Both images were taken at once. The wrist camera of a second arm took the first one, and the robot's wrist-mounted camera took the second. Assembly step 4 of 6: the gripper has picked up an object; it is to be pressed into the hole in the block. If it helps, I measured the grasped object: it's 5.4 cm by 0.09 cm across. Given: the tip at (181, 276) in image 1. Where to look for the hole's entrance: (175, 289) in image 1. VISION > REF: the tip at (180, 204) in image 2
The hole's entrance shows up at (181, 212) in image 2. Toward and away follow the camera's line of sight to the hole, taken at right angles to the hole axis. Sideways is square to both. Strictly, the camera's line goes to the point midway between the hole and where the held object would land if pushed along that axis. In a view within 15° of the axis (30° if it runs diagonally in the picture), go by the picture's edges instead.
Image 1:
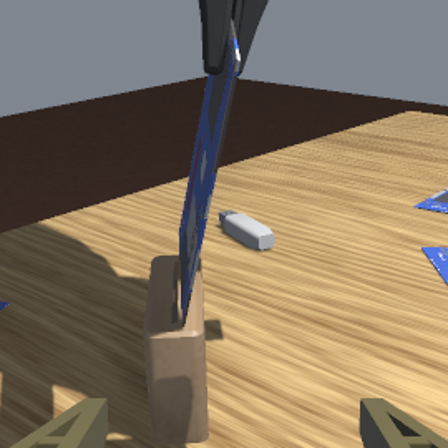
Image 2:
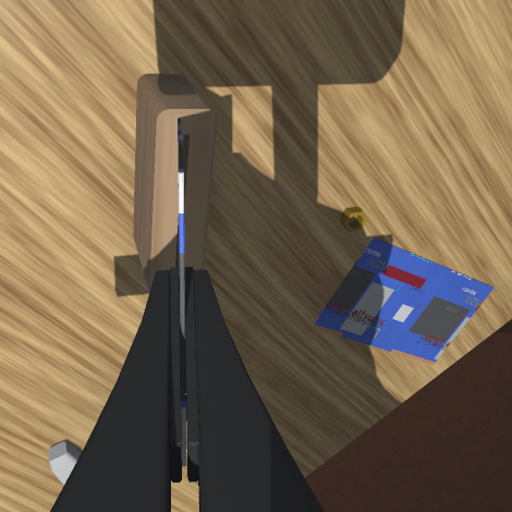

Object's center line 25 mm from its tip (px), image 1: (193, 213)
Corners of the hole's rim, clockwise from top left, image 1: (174, 261), (179, 261), (177, 322), (171, 322)
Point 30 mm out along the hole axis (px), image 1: (170, 205)
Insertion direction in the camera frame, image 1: [0.03, 0.88, 0.47]
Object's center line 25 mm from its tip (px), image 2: (180, 227)
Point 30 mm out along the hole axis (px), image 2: (204, 262)
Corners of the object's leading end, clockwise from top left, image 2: (177, 122), (180, 122), (182, 282), (179, 282)
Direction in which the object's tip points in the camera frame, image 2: [-0.04, -0.23, 0.97]
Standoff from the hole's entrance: 0.74 cm
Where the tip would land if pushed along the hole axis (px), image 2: (175, 194)
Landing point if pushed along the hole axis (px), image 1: (182, 297)

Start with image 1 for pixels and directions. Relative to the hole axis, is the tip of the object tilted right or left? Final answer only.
Left

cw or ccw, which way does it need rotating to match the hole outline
cw

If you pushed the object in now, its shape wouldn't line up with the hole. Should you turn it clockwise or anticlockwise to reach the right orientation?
Turn it clockwise.

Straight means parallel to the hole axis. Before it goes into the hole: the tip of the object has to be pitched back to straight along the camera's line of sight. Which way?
Toward the lens

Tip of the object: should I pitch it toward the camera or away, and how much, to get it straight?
Toward, 14°

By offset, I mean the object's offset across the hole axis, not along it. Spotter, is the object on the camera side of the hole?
Yes

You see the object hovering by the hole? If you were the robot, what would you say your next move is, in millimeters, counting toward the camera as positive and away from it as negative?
-7.0 mm

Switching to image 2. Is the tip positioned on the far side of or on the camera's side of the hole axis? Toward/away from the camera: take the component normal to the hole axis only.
Camera's side
